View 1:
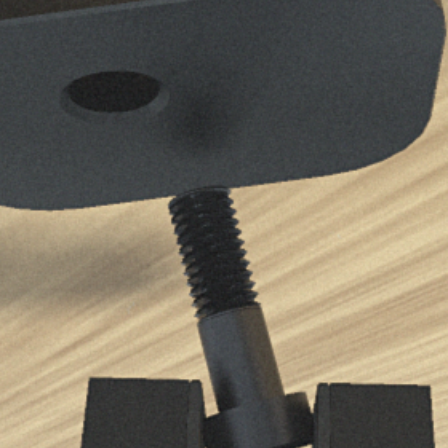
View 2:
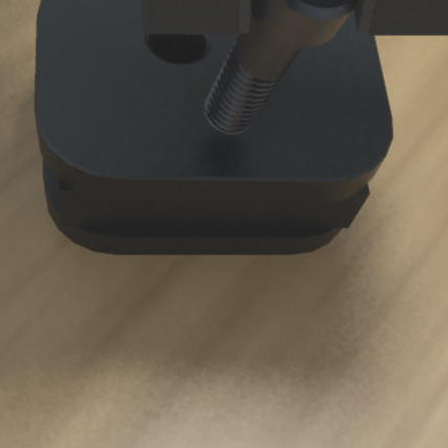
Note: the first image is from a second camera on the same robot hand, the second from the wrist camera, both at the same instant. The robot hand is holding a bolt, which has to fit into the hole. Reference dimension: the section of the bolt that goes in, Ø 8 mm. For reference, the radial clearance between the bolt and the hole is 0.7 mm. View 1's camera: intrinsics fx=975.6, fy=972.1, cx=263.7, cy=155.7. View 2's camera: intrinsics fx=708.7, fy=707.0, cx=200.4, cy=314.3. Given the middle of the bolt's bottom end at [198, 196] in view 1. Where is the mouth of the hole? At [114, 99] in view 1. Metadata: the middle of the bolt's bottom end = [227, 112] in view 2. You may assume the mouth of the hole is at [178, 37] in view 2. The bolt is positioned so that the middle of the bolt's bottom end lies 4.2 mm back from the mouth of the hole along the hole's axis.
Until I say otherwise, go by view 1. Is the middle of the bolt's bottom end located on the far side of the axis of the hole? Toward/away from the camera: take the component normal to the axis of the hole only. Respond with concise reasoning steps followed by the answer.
View 1: tip at [198, 196], hole at [114, 99]
View 2: tip at [227, 112], hole at [178, 37]
Let g be the gap along the axis, d the offset away from view 1's camera, and s the offset to the right in view 1
s ≈ 8.4 mm
In view 1 it looks 12.1 mm out along the axis: 0.87 g + 0.49 d - 0.02 s = 12.1
In view 2 it looks -9.3 mm out along the axis: 0.71 g - 0.7 d + 0.01 s = -9.3
Solving: g = 4.2 mm, d = 17.6 mm
Answer: yes

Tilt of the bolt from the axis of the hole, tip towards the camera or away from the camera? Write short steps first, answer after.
If it were straight, the bolt would be seen about 67° from end-on
It's seen about 74° from end-on
Its back end leans 74 - 67 = 7° away from the camera, so its tip points towards the camera
Answer: towards

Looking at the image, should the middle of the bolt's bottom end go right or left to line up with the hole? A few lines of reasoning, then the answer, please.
Tip at [198, 196], hole at [114, 99]
Gap along the axis ≈ 4.2 mm
Pushed straight in, it lands at [195, 165]
Its miss has a component of 75.3 px right
Scale that way ≈ 8.93 px/mm
Offset = 75.3 / 8.93 = 8.4 mm
Answer: left

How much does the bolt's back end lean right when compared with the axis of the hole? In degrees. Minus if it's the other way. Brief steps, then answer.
Tip at [198, 196]
20 mm back along its center line: [240, 360]
If it were straight, that would be at [213, 361]
The difference has a component of 28.2 px right
At about 8.93 px/mm, that's 28.2 / 8.93 = 3.2 mm
Its back end leans asin(3.2 / 20) = 9° that way, so its tip points left
Answer: 9

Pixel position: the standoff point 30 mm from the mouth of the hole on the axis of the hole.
[130, 385]

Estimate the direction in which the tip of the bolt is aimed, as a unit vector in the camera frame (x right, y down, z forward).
[-0.26, -0.92, 0.29]

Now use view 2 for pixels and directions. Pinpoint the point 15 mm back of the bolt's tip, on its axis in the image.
[263, 52]

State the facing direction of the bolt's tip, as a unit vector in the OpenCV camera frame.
[-0.27, 0.26, 0.93]

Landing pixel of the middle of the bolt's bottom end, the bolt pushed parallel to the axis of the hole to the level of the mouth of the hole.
[223, 130]

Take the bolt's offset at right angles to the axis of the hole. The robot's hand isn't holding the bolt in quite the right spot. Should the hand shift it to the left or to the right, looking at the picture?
It should shift it to the left.
